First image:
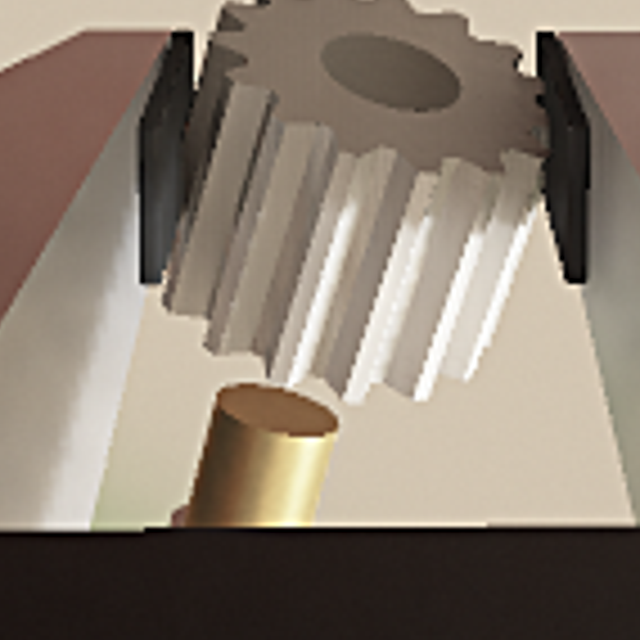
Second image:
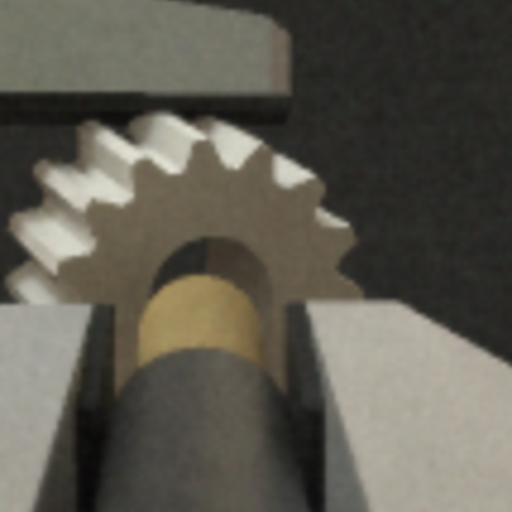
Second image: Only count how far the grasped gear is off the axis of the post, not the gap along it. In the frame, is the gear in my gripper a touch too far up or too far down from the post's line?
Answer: up
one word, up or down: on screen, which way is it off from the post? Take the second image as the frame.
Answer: up
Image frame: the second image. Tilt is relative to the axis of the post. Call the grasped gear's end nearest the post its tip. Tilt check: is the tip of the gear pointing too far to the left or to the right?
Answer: right
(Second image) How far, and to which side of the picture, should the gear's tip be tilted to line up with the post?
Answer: 15° to the left
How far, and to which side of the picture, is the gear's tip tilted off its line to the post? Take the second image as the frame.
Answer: 15° to the right
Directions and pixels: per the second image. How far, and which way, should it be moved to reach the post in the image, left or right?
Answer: 1.0 mm left
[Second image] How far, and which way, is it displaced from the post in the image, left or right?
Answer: 1.0 mm right
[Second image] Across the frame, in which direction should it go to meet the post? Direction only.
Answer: left
